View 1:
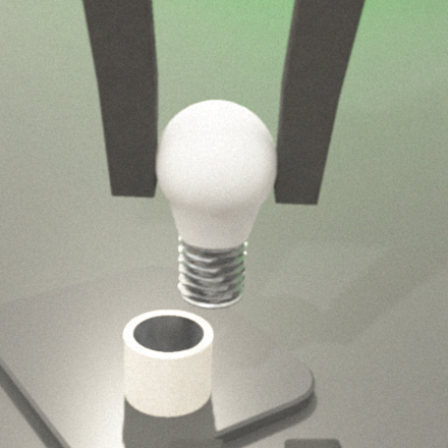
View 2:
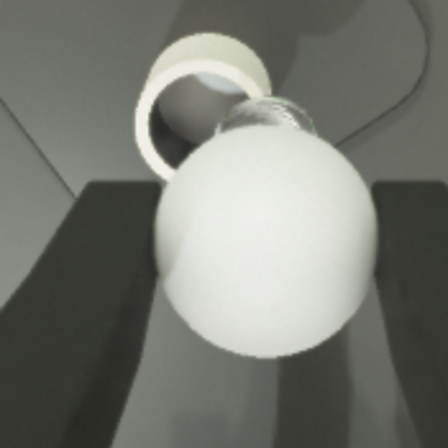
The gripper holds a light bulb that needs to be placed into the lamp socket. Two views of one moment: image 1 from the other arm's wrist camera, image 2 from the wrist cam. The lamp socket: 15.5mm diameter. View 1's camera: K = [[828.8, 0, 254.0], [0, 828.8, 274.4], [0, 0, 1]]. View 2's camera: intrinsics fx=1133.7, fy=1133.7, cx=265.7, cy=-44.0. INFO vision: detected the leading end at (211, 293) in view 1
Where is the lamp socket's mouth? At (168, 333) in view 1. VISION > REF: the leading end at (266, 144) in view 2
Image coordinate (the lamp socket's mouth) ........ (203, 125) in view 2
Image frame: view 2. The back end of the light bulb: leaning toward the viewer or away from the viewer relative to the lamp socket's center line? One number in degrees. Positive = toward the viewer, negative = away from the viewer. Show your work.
Leading end at (266, 144)
30 mm back along its center line: (266, 241)
If it were straight, that would be at (266, 241)
The difference has a component of 0.0 px away from the viewer
At about 9.04 px/mm, that's 0.0 / 9.04 = 0.0 mm
Its back end leans asin(0.0 / 30) = 0° that way
Answer: 0
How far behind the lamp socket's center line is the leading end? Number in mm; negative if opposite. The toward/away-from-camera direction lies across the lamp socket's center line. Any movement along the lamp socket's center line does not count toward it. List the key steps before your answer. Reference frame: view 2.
View 2: leading end at (266, 144), lamp socket at (203, 125)
View 1: leading end at (211, 293), lamp socket at (168, 333)
Let g be the gap along the axis, d the offset away from view 2's camera, and s the offset to the right in view 2
s ≈ 8.6 mm
In view 2 it looks 1.1 mm out along the axis: 0.32 g + 0.94 d - 0.08 s = 1.1
In view 1 it looks 8.3 mm out along the axis: 0.84 g - 0.53 d - 0.08 s = 8.3
Solving: g = 9.8 mm, d = -1.4 mm
Answer: -1.4
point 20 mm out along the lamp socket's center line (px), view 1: (169, 249)
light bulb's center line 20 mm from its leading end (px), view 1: (214, 206)
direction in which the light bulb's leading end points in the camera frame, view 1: [-0.06, 0.88, 0.47]
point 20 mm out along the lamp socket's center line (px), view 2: (194, 178)
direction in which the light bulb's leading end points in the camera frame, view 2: [0.00, -0.17, 0.98]
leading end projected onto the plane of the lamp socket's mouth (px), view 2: (266, 121)
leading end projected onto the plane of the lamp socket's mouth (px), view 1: (209, 332)
